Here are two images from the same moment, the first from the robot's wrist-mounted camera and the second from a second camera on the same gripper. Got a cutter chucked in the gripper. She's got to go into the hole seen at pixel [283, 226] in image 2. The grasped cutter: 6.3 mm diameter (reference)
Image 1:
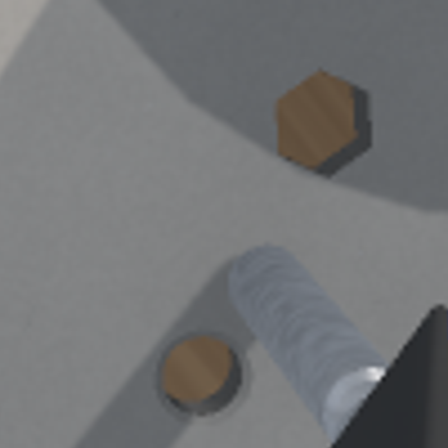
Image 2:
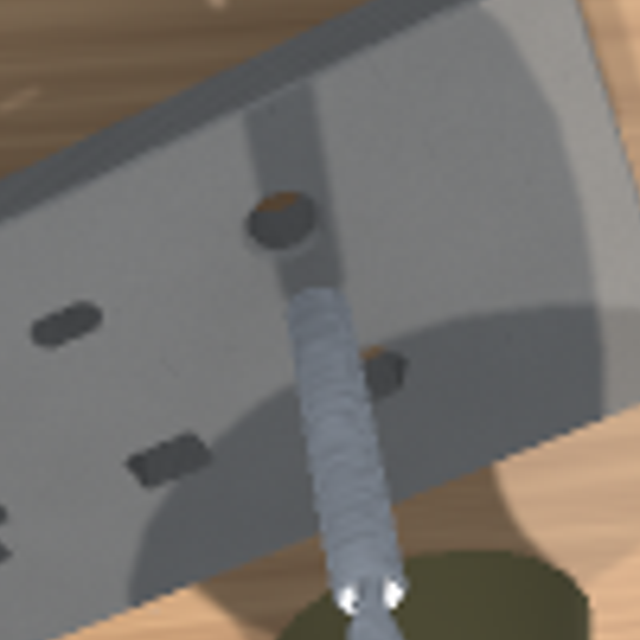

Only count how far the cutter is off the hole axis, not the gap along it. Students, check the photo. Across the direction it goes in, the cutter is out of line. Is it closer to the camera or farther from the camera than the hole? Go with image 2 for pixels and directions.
Farther
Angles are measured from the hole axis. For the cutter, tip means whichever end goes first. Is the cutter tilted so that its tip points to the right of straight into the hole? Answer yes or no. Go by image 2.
yes
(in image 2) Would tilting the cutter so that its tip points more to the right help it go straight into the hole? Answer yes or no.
no
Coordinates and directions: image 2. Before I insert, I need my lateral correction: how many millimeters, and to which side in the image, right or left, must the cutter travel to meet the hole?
1 mm, left
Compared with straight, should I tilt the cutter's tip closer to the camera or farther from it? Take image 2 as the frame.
Closer to the camera.
